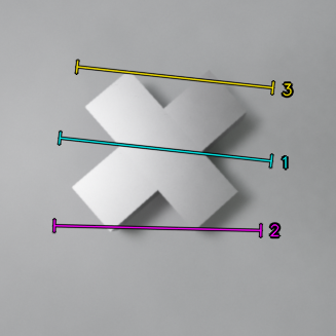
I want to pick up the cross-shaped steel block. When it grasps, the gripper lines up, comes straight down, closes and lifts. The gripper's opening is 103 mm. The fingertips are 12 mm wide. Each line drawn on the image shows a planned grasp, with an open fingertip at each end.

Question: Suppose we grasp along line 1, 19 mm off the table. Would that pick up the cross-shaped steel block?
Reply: Yes
